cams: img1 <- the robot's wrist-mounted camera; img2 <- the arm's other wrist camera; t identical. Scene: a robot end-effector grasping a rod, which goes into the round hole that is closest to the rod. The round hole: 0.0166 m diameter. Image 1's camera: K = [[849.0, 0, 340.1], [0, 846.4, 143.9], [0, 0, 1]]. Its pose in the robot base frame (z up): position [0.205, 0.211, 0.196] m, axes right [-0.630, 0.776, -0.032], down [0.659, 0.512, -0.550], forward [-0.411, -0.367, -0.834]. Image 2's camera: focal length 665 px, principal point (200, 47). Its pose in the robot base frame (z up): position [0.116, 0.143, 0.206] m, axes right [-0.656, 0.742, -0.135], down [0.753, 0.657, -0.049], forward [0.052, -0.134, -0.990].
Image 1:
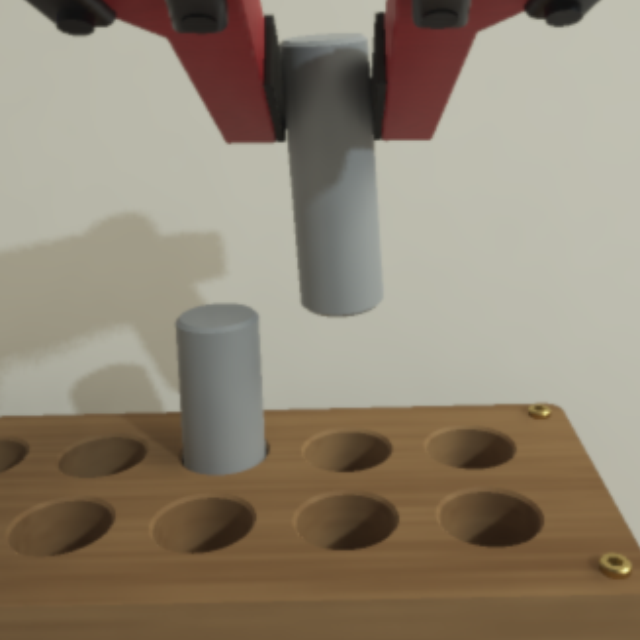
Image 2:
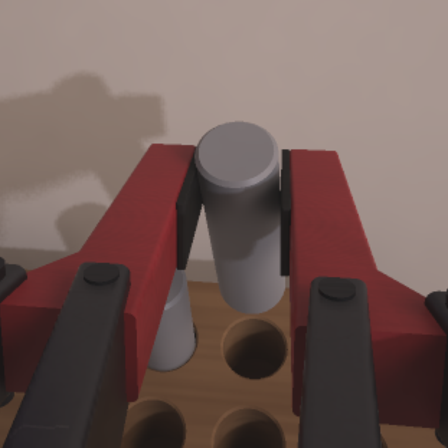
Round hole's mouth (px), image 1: (346, 448)
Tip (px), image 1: (342, 301)
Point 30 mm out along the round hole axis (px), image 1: (341, 299)
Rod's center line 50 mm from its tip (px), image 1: (323, 38)
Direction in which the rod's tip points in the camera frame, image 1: [0.07, 0.98, 0.21]
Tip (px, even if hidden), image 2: (252, 283)
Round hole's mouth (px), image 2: (253, 346)
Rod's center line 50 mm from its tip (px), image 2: (236, 151)
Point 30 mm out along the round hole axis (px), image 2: (251, 282)
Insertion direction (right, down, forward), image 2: [0.07, 0.79, 0.61]
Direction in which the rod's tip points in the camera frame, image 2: [0.11, 0.73, 0.67]
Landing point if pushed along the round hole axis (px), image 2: (254, 347)
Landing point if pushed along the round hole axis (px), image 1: (347, 448)

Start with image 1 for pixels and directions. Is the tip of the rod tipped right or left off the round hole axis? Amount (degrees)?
Right, 2 degrees

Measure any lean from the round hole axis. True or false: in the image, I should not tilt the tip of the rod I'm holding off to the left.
False

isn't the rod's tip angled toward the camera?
no

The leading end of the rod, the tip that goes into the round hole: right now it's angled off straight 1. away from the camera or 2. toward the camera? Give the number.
1

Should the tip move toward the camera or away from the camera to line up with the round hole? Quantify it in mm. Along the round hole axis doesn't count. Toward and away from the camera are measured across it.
0 mm

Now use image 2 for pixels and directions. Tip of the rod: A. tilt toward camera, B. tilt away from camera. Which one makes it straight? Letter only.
A

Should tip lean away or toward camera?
toward

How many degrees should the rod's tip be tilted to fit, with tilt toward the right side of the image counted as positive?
-2°
